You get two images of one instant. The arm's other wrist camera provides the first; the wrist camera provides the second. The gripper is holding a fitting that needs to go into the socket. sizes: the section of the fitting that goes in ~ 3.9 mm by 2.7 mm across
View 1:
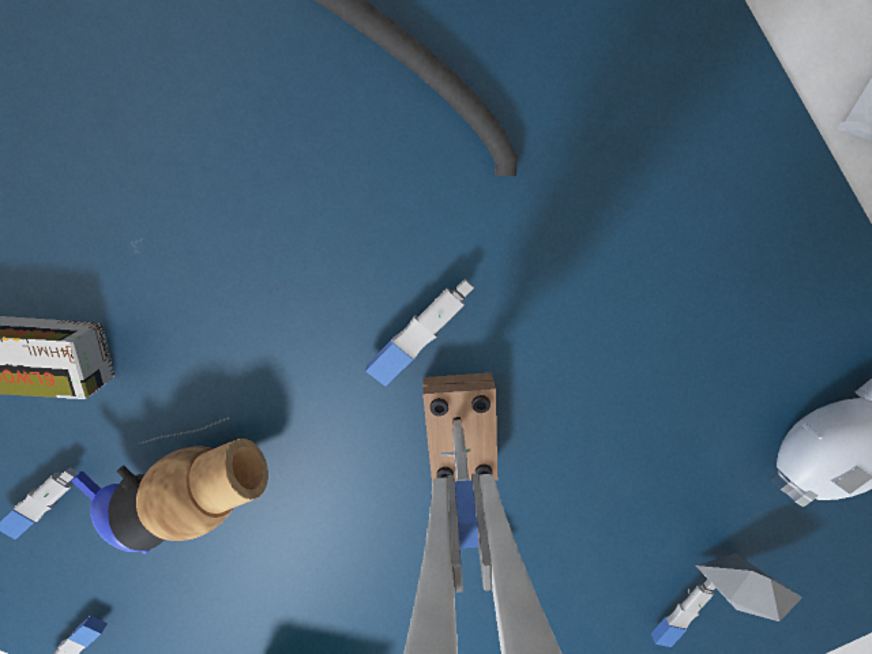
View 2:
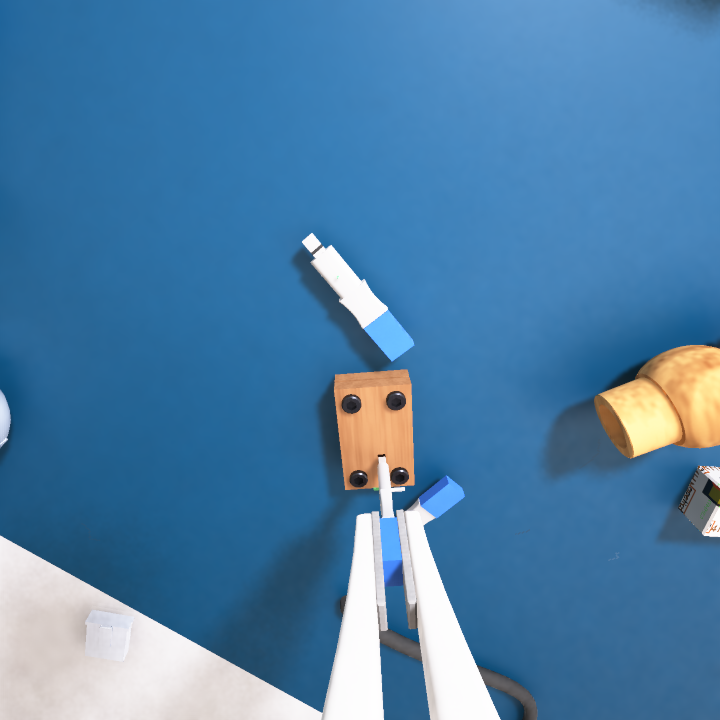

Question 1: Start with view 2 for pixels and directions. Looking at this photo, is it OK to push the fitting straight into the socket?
Yes. It's lined up and straight, so push it straight in.
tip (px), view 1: [457, 424]
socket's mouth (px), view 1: [457, 421]
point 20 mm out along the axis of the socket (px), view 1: [460, 458]
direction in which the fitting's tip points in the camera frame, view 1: [-0.02, -0.41, 0.91]
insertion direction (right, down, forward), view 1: [-0.02, -0.41, 0.91]
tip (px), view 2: [382, 461]
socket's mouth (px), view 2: [381, 458]
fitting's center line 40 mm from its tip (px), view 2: [390, 548]
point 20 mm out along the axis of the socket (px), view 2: [385, 496]
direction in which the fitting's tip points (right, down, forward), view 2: [-0.01, -0.40, 0.92]
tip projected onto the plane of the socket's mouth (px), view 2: [381, 458]
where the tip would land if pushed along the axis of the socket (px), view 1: [457, 421]
